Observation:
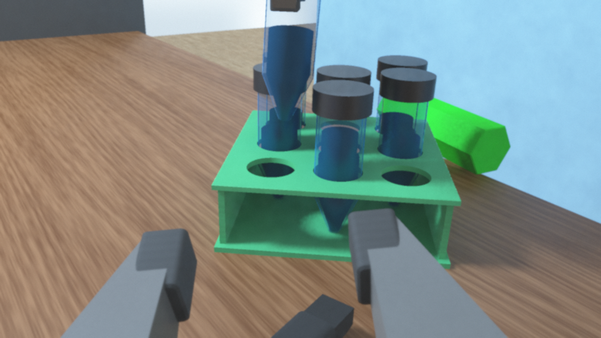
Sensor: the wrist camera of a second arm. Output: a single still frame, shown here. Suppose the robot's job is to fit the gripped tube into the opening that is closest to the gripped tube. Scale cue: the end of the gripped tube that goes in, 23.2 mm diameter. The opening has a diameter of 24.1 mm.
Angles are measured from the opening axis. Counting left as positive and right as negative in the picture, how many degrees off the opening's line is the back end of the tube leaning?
-3°
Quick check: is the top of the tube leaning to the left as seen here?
No.
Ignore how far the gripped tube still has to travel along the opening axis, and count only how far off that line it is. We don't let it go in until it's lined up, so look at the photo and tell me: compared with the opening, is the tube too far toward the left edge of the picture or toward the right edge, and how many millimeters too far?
Toward the right edge, 6.1 mm
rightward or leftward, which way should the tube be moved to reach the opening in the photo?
leftward
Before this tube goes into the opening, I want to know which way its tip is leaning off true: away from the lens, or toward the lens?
Away from the lens
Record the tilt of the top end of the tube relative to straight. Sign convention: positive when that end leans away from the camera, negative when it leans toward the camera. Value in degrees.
-3°
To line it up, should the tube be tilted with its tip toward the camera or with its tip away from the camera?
Tilt it 3° with its tip toward the camera.
